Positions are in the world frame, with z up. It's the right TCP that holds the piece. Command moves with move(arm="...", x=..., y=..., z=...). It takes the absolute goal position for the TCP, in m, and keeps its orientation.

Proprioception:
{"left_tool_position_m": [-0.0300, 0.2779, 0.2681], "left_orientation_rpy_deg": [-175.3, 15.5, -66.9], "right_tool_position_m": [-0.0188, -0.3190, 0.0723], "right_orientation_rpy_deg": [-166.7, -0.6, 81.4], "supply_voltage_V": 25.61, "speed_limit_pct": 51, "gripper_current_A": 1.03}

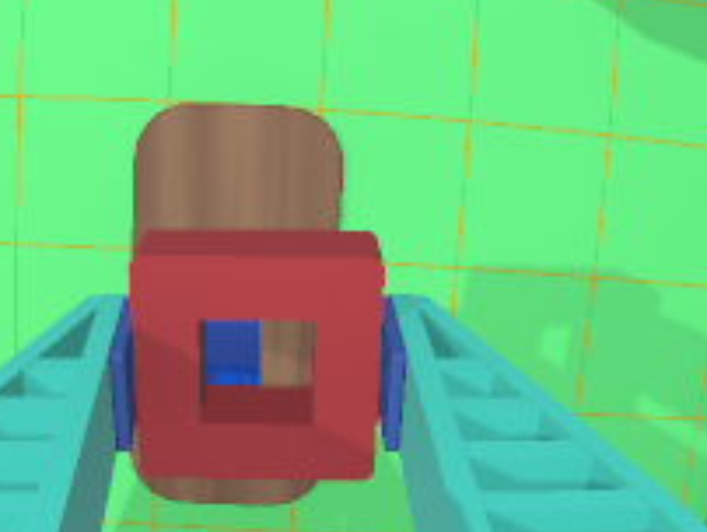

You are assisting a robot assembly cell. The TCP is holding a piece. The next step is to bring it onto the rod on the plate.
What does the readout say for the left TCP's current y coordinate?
0.2779 m
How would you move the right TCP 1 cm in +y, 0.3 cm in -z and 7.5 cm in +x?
move(arm="right", x=0.0562, y=-0.3090, z=0.0693)
